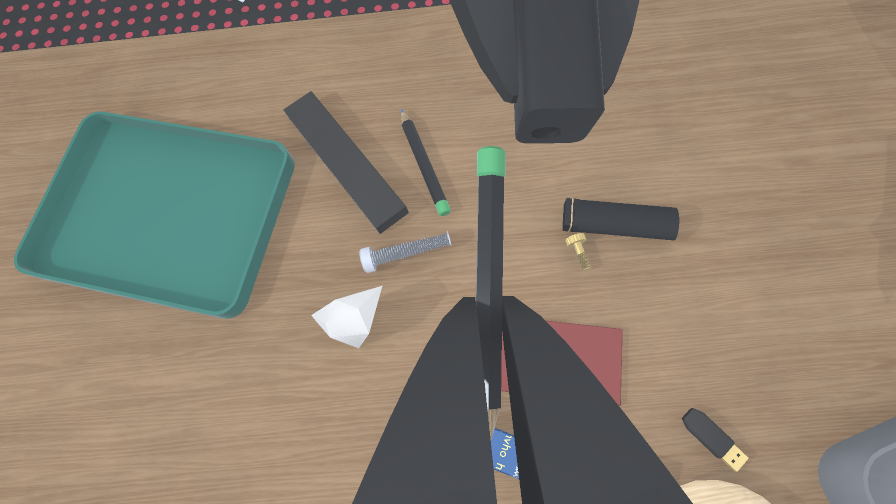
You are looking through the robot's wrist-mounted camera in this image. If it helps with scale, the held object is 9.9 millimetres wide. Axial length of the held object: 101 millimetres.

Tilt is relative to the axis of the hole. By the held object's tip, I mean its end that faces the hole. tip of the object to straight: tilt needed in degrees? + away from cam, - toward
+2.3°
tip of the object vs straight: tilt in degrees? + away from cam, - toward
-2.3°
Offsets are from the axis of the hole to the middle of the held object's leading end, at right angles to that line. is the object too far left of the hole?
yes
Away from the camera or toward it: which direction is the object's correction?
Toward the camera.
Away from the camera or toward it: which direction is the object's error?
Away from the camera.
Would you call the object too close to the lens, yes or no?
No
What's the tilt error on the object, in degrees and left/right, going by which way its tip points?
2.8° right
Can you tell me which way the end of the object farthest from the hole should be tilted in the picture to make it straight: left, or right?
Right
